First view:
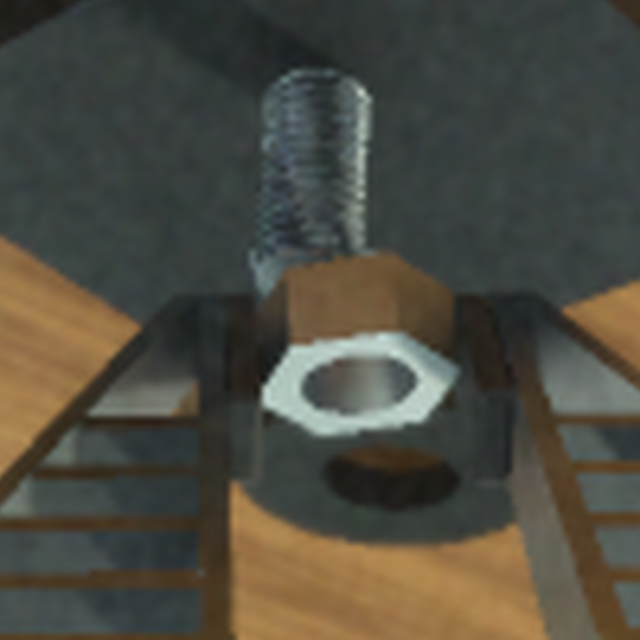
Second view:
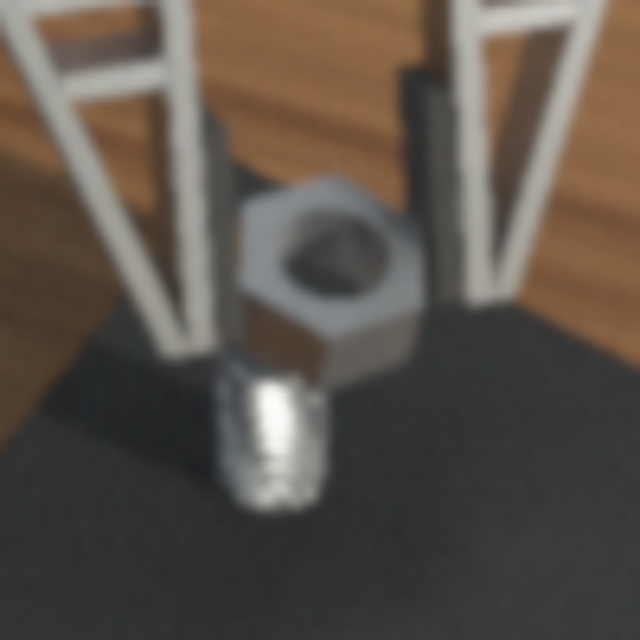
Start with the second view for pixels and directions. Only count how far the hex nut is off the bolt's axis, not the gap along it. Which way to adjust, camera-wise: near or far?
Near.
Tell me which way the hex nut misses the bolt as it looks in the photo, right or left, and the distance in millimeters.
Right, 3.1 millimeters
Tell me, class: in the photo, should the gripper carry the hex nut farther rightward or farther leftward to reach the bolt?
It should carry it farther leftward.
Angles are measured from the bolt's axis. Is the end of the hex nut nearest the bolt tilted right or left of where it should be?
left
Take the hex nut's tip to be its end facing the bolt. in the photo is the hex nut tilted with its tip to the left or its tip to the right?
left
